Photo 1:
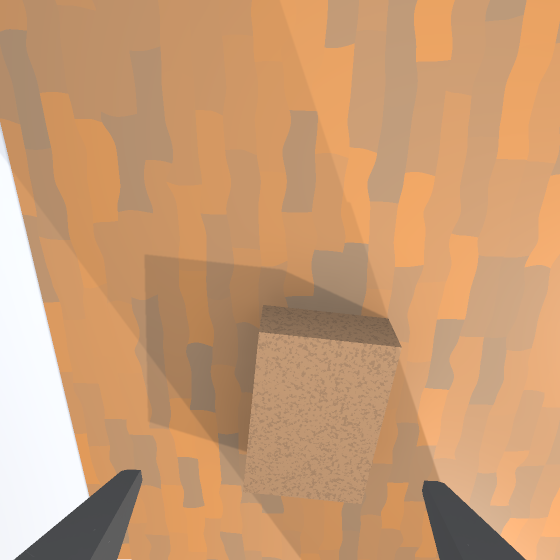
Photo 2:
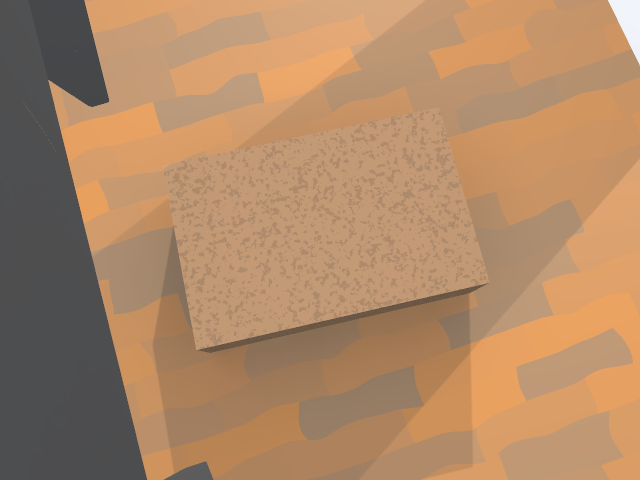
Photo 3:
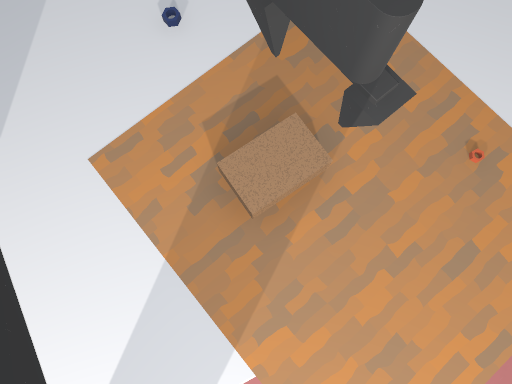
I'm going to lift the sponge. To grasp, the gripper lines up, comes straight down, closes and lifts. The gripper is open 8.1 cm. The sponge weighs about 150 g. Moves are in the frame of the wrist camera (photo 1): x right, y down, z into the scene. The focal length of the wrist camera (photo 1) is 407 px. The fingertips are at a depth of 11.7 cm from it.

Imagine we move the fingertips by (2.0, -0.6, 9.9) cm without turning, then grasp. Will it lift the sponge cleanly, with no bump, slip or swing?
Yes.
